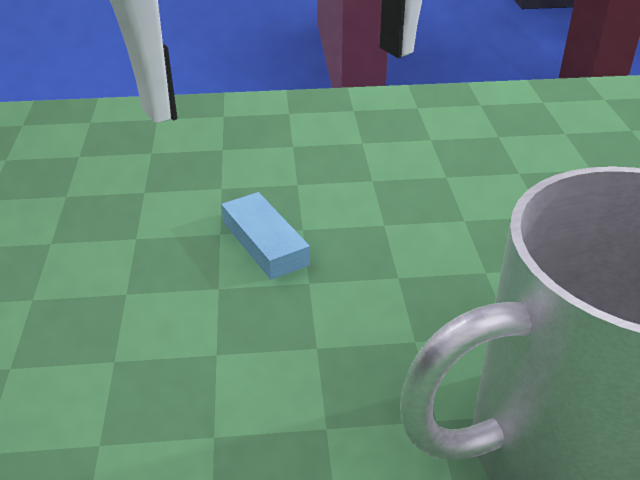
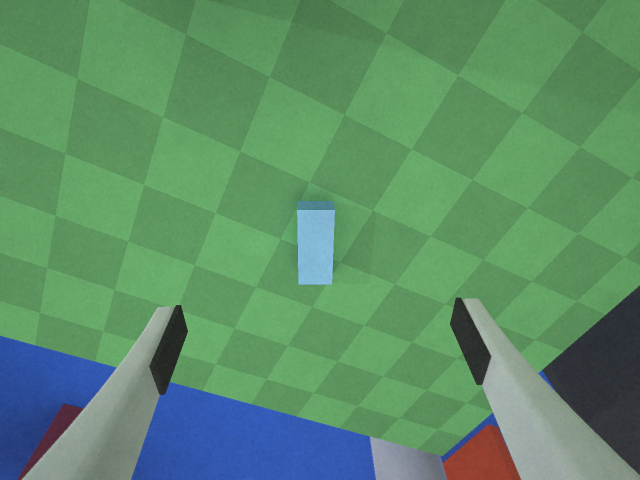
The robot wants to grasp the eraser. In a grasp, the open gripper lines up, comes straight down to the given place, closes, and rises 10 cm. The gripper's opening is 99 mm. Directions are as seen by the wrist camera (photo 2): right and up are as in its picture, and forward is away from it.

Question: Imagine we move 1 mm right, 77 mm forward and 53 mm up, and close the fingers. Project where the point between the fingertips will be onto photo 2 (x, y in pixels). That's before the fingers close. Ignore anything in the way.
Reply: [320, 194]

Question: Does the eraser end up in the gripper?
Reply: No.

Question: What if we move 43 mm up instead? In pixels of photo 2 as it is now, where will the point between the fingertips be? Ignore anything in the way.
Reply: [319, 198]

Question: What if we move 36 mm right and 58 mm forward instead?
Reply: [388, 292]

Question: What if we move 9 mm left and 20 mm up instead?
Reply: [295, 258]

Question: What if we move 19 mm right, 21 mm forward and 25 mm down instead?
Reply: [363, 364]
